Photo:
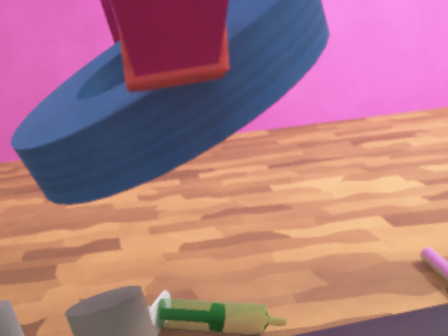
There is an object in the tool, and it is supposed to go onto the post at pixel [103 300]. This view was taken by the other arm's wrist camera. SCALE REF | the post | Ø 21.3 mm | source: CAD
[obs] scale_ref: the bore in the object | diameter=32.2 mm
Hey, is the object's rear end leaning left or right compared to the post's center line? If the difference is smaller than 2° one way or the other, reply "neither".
left

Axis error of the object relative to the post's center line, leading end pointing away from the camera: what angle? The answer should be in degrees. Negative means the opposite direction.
17

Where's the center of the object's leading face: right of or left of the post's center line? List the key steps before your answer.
Leading end at (172, 110), post at (103, 300)
Gap along the axis ≈ 36.2 mm
Pushed straight on, it lands at (215, 275)
Its miss has a component of 114.6 px right
Scale that way ≈ 4.04 px/mm
Offset = 114.6 / 4.04 = 28.4 mm
=> right

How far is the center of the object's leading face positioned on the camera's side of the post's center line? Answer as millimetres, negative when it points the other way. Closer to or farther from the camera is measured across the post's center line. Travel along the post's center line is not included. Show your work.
Leading end at (172, 110), post at (103, 300)
Gap along the axis ≈ 36.2 mm
Pushed straight on, it lands at (215, 275)
Its miss has a component of 11.8 px towards the camera
Scale that way ≈ 0.84 px/mm
Offset = 11.8 / 0.84 = 14.0 mm
=> 14.0

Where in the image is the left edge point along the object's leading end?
(44, 190)

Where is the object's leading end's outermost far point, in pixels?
(144, 88)

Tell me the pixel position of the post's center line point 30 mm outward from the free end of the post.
(62, 184)

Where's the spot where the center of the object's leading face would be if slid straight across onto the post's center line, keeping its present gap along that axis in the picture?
(53, 157)

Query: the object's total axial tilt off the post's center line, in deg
21
